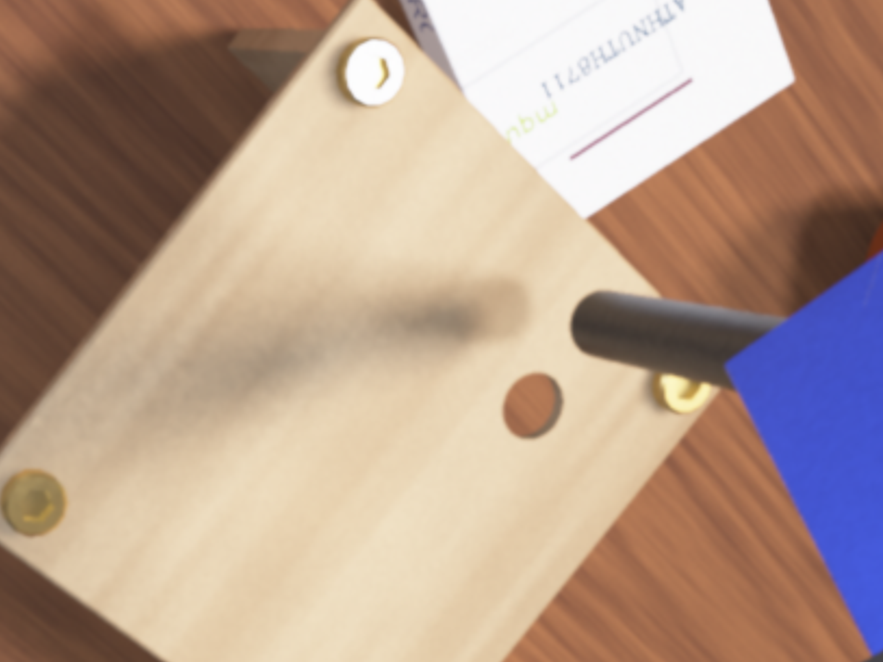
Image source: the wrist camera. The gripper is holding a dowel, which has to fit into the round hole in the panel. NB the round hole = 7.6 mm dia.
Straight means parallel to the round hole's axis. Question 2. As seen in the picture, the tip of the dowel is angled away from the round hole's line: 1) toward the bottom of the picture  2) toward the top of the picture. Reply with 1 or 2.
1

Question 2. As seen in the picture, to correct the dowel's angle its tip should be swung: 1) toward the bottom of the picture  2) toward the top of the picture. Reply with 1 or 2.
2

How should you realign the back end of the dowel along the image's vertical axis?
Tilt it down

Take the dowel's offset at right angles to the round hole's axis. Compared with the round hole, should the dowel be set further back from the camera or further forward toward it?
Further back

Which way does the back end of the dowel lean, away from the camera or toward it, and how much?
Toward the camera, 6 degrees.

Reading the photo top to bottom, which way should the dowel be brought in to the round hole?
Toward the bottom
